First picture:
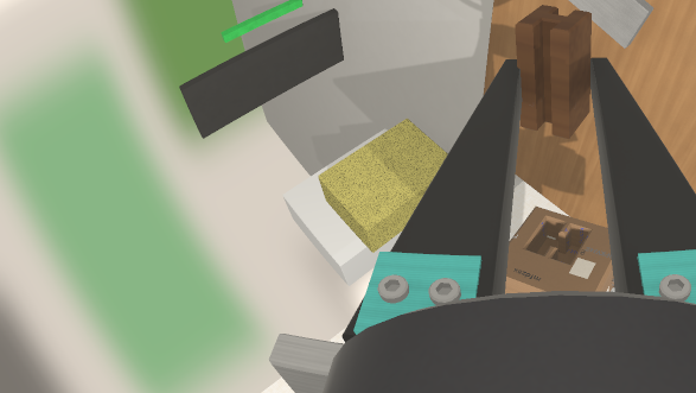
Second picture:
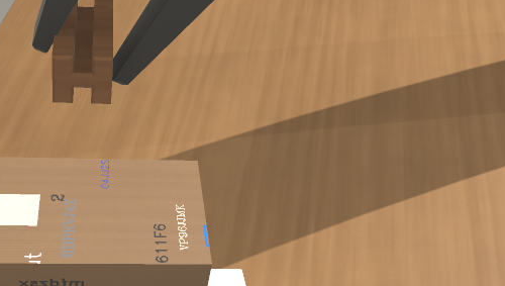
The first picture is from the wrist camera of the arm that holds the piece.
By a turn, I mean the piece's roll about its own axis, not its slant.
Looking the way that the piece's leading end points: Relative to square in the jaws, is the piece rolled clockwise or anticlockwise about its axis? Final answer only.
clockwise
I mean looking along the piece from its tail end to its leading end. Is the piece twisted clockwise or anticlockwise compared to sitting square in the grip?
clockwise
